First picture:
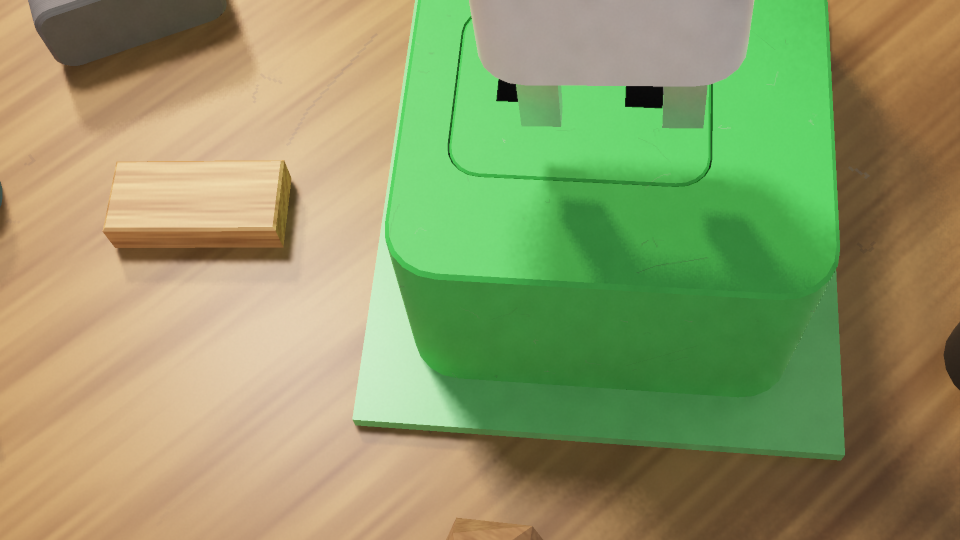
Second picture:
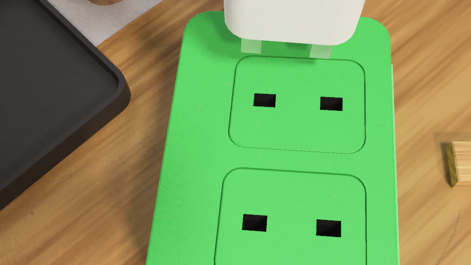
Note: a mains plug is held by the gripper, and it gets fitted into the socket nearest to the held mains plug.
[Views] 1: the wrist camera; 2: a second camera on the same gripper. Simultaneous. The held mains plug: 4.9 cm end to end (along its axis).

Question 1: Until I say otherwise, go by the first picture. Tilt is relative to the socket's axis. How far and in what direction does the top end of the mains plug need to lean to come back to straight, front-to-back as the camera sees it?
3° toward the camera

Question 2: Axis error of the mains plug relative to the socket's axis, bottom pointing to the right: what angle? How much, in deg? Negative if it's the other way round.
3

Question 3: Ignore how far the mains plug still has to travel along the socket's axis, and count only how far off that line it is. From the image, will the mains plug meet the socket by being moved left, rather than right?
Yes

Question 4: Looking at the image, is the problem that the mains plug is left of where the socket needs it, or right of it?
It's right of it.

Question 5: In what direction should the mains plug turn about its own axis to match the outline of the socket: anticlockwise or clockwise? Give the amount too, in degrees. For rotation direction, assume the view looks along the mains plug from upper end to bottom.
0°

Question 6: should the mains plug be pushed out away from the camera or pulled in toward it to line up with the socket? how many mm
pushed out away from the camera, 12.5 mm

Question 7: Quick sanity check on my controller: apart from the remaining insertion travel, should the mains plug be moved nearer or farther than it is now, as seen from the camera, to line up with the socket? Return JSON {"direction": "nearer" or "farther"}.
{"direction": "farther"}

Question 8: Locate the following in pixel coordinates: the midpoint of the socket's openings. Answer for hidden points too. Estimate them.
(582, 92)

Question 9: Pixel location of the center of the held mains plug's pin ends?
(611, 119)

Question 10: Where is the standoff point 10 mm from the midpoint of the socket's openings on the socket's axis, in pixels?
(583, 57)

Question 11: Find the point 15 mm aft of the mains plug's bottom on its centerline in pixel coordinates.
(610, 56)

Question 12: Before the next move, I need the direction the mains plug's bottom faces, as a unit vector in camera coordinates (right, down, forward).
[0.11, 0.49, 0.86]

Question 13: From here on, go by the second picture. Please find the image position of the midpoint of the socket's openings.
(297, 101)

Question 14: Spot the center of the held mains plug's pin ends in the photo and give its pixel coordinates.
(285, 51)

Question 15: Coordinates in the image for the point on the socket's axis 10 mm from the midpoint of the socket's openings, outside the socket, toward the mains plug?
(299, 86)

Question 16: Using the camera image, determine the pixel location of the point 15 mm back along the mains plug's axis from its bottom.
(289, 25)

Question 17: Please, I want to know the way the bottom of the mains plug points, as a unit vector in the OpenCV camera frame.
[0.01, 0.38, 0.92]

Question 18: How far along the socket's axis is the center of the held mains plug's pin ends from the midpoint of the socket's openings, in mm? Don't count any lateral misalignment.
11.0 mm

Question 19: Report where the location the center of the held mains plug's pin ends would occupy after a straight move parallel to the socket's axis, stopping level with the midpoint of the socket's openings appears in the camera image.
(284, 69)

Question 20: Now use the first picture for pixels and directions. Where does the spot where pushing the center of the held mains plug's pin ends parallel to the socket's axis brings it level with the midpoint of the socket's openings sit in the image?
(608, 156)

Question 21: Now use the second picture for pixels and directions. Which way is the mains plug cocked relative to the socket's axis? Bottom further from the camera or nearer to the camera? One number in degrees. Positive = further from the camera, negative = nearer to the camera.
3

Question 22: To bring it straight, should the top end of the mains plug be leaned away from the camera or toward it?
Lean it 3 degrees away from the camera.
